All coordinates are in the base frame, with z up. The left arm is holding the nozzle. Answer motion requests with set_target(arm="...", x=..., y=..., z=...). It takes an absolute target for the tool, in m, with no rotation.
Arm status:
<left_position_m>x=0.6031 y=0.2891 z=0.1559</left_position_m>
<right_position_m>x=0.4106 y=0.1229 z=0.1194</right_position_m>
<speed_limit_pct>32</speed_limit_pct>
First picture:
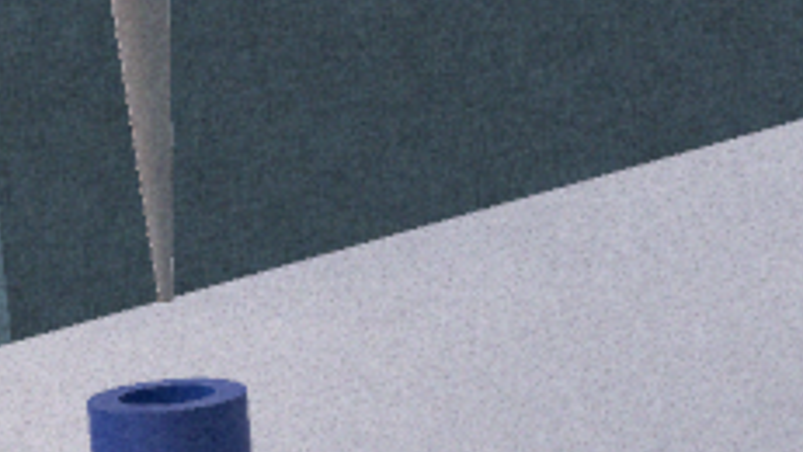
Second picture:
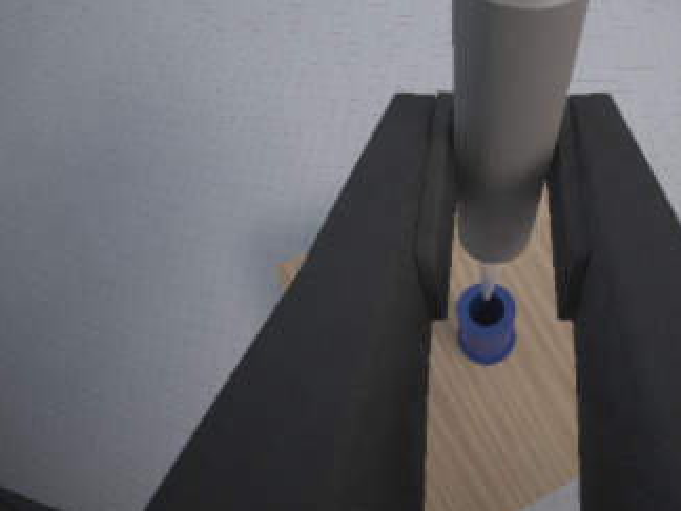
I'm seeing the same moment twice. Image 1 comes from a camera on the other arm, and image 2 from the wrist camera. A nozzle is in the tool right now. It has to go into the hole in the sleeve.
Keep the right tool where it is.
set_target(arm="right", x=0.4106, y=0.1229, z=0.1194)
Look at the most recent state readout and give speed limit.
32%
